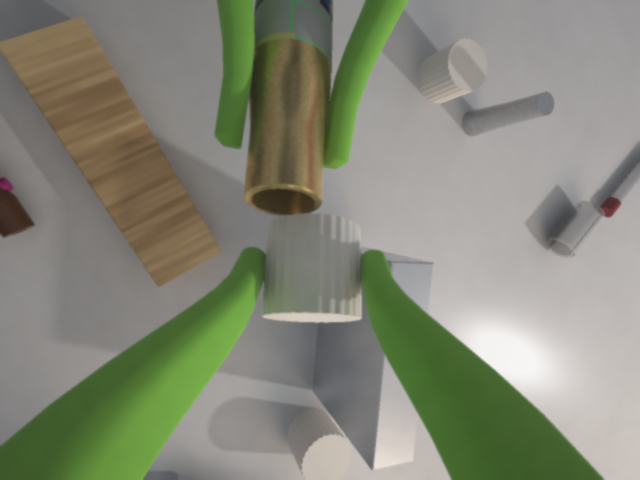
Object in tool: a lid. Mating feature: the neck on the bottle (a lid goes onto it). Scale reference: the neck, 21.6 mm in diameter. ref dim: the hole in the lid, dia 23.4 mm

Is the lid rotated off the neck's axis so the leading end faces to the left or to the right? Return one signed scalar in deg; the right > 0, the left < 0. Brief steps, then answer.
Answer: Leading end at [314, 229]
20 mm back along its center line: [312, 292]
If it were straight, that would be at [312, 292]
The difference has a component of 0.0 px to the right
At about 3.31 px/mm, that's 0.0 / 3.31 = 0.0 mm
Its back end leans asin(0.0 / 20) = 0° that way
Final answer: 0
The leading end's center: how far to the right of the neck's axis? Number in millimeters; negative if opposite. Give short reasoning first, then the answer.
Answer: Leading end at [314, 229], neck at [283, 202]
Gap along the axis ≈ 1.9 mm
Pushed straight on, it lands at [314, 224]
Its miss has a component of 31.9 px to the right
Scale that way ≈ 3.37 px/mm
Offset = 31.9 / 3.37 = 9.5 mm
Final answer: 9.5
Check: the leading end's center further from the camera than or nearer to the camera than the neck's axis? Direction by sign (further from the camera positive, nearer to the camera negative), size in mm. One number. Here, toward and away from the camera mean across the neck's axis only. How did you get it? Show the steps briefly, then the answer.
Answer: Leading end at [314, 229], neck at [283, 202]
Gap along the axis ≈ 1.9 mm
Pushed straight on, it lands at [314, 224]
Its miss has a component of 20.1 px further from the camera
Scale that way ≈ 1.21 px/mm
Offset = 20.1 / 1.21 = 16.6 mm
Final answer: 16.6
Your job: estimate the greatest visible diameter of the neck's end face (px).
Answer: 76 px
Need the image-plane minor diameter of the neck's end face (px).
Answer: 29 px
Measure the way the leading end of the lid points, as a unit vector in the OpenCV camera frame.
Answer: [0.02, -0.95, 0.30]
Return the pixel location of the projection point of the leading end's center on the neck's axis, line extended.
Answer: [282, 208]
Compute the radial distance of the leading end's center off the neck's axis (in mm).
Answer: 19.1 mm
